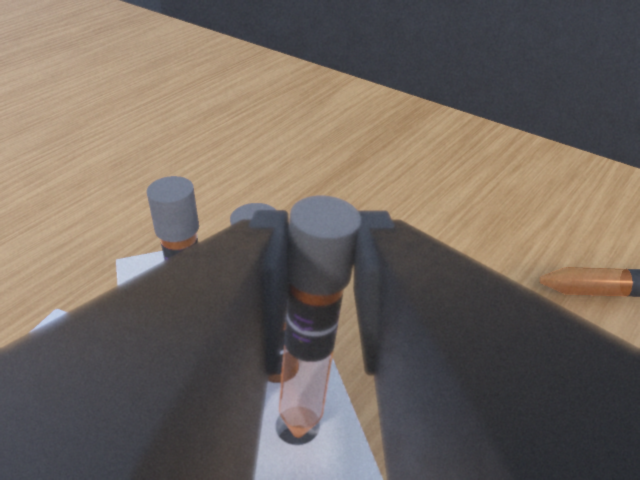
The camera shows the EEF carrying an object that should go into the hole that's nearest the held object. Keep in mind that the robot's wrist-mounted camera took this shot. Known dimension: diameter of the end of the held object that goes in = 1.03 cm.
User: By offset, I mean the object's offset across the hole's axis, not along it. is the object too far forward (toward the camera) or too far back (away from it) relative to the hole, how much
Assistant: too far forward, 2.9 mm
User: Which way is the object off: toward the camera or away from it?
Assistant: Toward the camera, 2.9 mm.
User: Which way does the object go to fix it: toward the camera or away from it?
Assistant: Away from the camera, 2.9 mm.
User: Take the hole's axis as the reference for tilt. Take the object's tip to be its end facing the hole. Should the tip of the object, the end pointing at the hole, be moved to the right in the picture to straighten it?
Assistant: Yes
